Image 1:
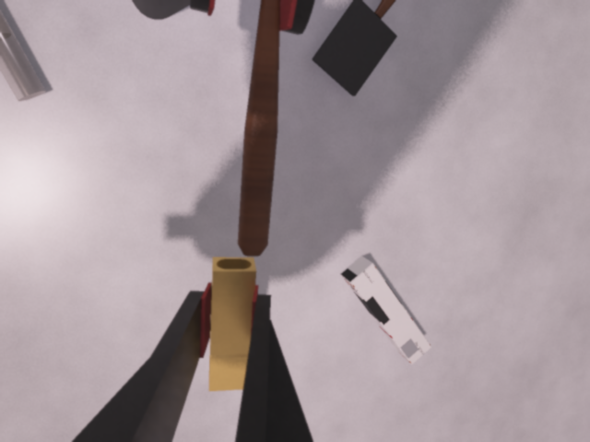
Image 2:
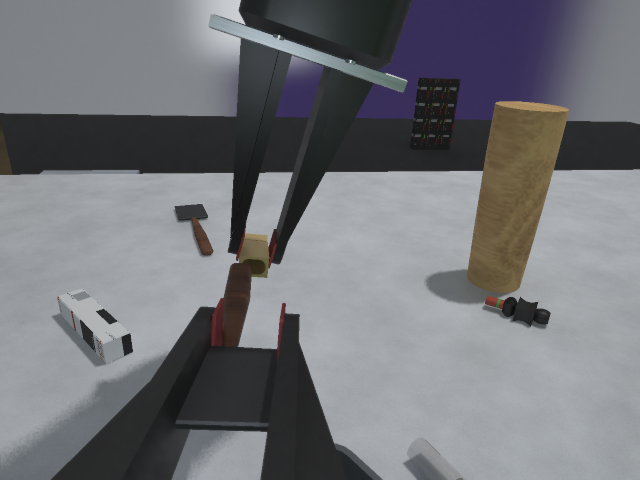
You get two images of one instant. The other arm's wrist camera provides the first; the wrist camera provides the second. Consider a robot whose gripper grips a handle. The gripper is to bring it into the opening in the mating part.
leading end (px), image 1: (252, 254)
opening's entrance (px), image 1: (234, 263)
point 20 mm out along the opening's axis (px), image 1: (236, 212)
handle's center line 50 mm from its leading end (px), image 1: (262, 111)
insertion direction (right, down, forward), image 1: [-0.10, 0.92, 0.37]
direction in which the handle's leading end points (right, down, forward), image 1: [-0.10, 0.93, 0.35]
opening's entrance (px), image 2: (253, 266)
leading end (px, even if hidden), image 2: (241, 266)
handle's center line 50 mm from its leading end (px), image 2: (236, 304)
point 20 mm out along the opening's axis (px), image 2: (253, 278)
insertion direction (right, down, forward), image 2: [-0.13, -0.23, 0.96]
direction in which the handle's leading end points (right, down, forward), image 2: [-0.12, -0.25, 0.96]
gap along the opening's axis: 4.5 mm
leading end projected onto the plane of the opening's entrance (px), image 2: (241, 264)
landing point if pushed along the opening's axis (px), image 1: (251, 265)

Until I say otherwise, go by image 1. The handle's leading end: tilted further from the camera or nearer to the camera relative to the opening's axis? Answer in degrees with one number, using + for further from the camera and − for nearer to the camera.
-1.0

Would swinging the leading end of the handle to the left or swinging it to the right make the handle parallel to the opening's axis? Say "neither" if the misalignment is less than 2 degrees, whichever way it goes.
neither

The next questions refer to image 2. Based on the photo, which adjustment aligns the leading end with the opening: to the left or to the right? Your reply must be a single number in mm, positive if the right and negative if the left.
6.1

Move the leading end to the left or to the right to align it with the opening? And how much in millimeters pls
right, 6.1 mm

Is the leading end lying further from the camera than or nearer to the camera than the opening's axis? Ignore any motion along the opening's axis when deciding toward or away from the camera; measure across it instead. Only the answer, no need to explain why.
nearer
